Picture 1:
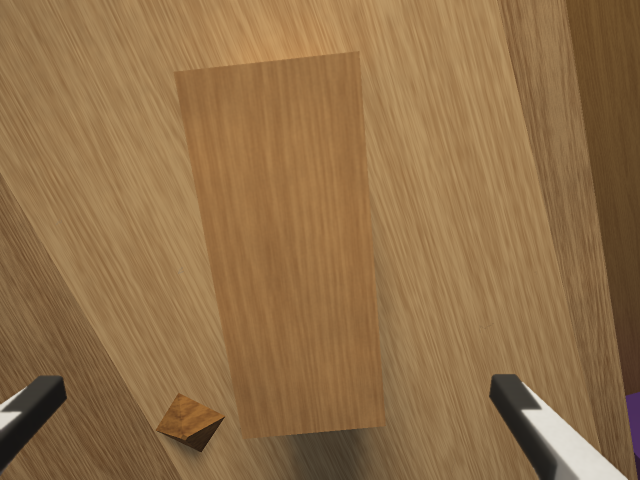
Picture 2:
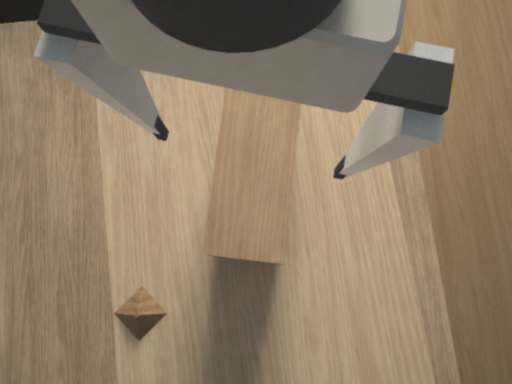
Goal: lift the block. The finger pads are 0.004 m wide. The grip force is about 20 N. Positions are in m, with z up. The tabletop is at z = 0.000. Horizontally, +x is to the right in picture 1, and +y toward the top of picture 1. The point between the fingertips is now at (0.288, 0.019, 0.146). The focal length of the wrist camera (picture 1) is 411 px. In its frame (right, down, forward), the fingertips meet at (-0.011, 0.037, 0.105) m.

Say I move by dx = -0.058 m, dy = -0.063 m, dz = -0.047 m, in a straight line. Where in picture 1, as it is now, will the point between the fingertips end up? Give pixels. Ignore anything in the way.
(150, 449)

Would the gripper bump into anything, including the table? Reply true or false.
false

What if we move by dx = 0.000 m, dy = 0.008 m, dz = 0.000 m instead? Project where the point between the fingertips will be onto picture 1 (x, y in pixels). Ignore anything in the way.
(277, 357)

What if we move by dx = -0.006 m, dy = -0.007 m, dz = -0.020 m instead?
(265, 366)
